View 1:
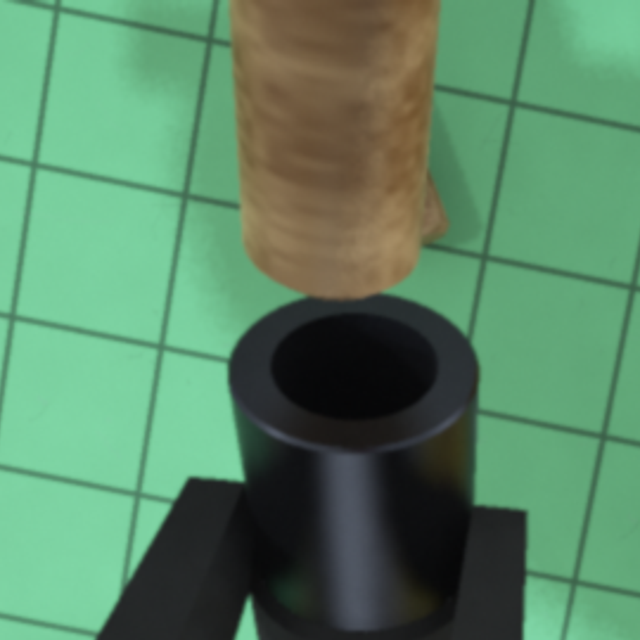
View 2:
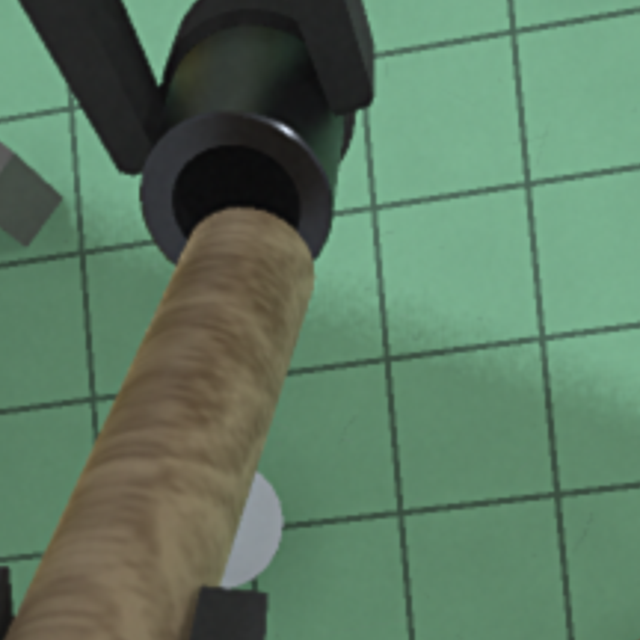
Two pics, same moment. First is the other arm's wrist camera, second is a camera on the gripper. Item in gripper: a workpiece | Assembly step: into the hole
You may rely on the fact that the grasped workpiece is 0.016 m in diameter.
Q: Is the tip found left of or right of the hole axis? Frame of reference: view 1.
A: left

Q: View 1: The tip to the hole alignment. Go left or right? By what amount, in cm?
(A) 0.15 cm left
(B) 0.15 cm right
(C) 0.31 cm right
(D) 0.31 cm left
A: B

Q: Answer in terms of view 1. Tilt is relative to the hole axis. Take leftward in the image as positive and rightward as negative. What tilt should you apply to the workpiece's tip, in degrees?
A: -4°

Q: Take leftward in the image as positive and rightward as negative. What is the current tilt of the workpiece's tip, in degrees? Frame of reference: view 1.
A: 4°

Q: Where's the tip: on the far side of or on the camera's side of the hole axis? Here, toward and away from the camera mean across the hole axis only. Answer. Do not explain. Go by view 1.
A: far side

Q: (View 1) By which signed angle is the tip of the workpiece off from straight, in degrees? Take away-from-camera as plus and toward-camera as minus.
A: +3°
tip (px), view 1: [332, 257]
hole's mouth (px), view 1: [355, 364]
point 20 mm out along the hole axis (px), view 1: [344, 182]
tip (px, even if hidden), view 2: [252, 262]
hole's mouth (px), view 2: [236, 207]
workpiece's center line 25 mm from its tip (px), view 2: [210, 372]
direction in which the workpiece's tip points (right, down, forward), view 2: [0.12, -0.68, 0.72]
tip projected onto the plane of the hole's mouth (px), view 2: [260, 222]
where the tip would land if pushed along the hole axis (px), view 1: [338, 343]
